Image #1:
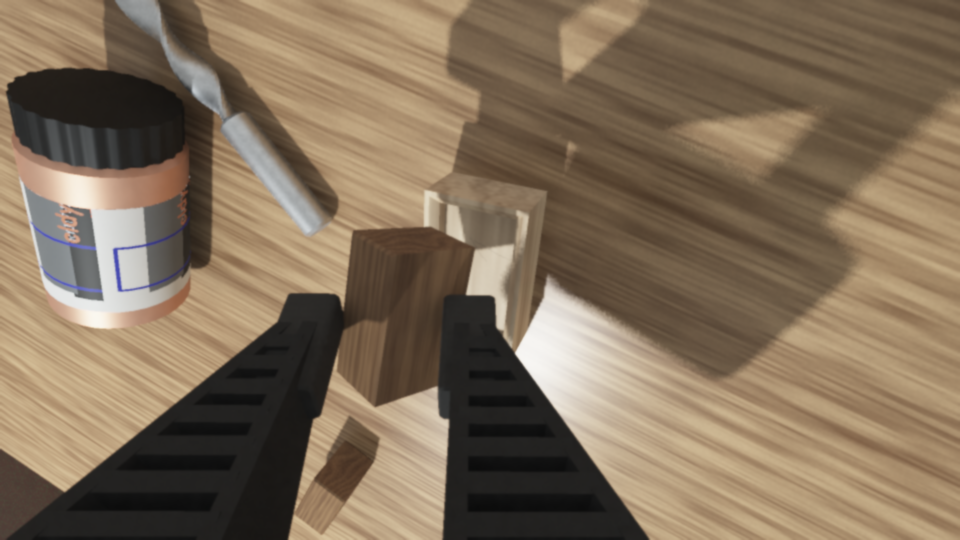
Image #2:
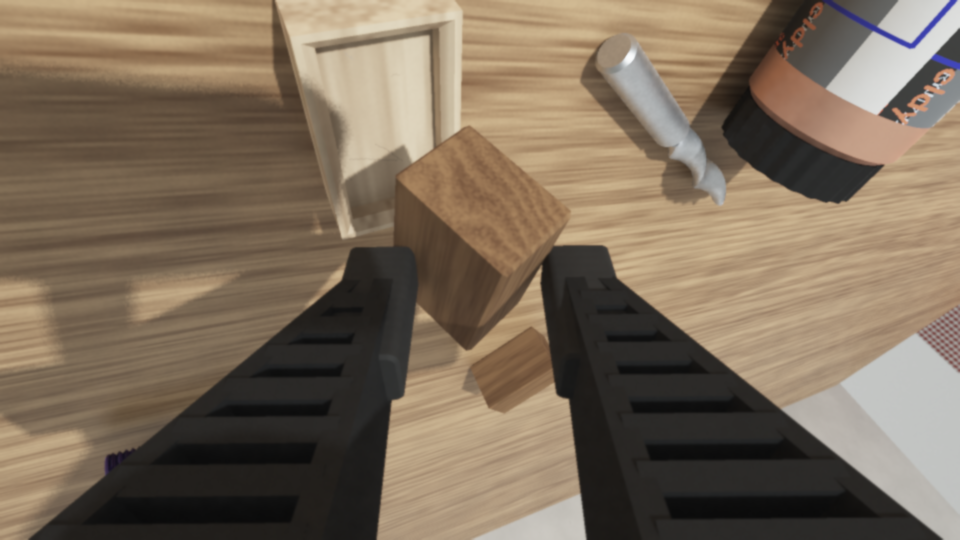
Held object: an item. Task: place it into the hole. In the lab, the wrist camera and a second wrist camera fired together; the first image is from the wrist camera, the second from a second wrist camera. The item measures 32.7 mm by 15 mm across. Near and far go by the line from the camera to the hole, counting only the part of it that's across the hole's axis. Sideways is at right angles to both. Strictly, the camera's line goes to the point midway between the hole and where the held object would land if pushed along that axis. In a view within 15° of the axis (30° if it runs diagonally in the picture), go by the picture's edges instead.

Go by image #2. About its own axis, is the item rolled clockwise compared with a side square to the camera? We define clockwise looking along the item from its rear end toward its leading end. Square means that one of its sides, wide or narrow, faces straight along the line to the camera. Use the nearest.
Yes

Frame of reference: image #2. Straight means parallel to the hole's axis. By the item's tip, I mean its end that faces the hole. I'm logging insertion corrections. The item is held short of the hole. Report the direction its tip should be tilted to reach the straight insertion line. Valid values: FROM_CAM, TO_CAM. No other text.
FROM_CAM

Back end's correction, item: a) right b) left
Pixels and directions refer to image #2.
b

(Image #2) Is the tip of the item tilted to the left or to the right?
The tip is tilted to the left.

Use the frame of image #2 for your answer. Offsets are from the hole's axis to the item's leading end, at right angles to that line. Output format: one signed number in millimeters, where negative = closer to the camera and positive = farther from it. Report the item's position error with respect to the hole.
2.4

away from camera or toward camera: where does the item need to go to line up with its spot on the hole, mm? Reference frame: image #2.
toward camera, 2.4 mm
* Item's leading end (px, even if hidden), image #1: [442, 304]
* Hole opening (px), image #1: [469, 281]
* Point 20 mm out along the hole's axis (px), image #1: [434, 321]
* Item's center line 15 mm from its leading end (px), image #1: [387, 314]
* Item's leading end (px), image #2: [423, 209]
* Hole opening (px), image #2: [393, 142]
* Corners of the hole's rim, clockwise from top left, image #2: [317, 54], [443, 33], [445, 202], [355, 225]
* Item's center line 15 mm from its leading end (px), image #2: [486, 267]
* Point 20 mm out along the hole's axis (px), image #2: [429, 215]
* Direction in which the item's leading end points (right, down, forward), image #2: [-0.72, -0.66, 0.20]
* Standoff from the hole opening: 16.1 mm
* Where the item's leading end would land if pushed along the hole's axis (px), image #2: [395, 152]
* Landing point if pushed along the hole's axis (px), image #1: [469, 273]
